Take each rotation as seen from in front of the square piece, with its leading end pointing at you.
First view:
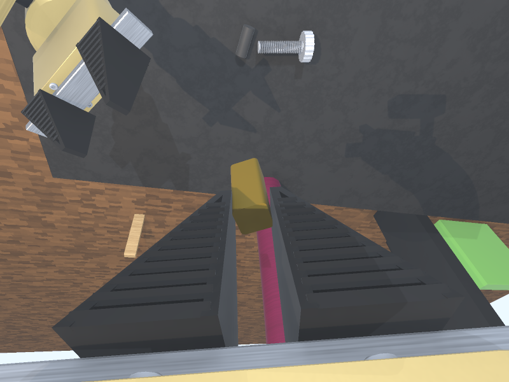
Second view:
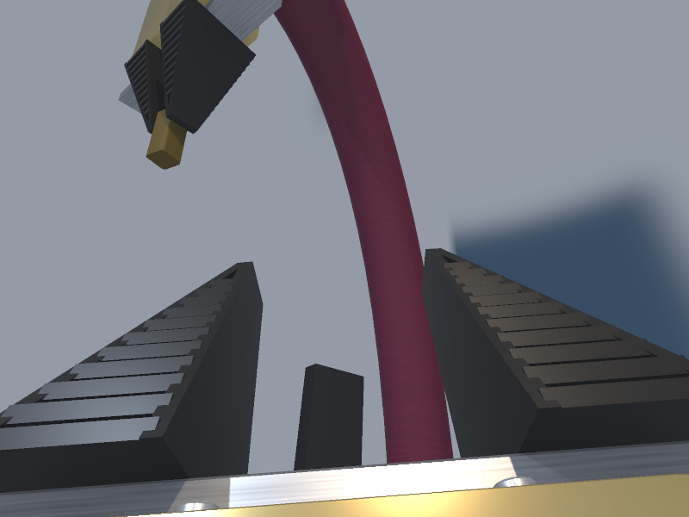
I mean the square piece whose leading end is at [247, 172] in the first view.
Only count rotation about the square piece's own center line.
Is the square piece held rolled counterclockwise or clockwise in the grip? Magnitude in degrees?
clockwise, 14 deg
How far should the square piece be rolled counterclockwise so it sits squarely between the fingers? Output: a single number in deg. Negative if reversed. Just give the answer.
14
